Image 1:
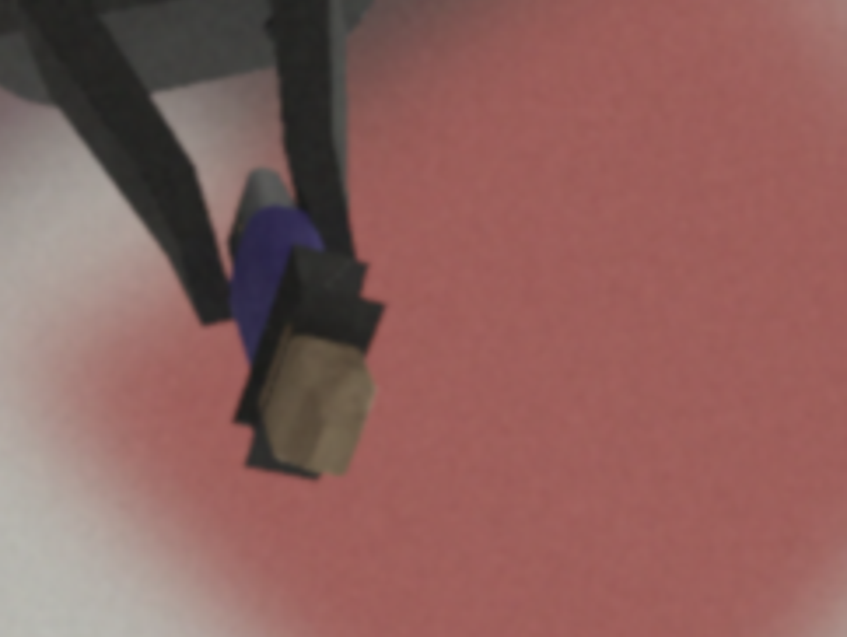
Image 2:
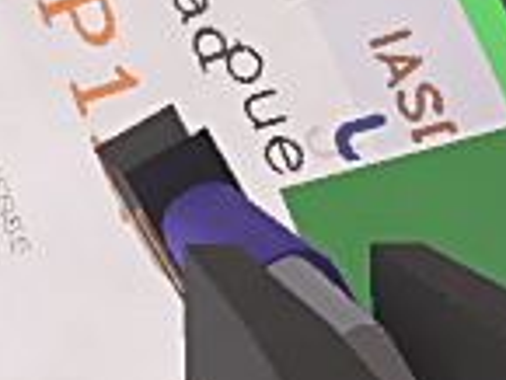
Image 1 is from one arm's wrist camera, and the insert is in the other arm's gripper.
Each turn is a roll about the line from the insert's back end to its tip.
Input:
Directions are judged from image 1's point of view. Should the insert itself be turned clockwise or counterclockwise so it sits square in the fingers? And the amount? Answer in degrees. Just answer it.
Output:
30° counterclockwise
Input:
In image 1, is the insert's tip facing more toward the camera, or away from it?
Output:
toward
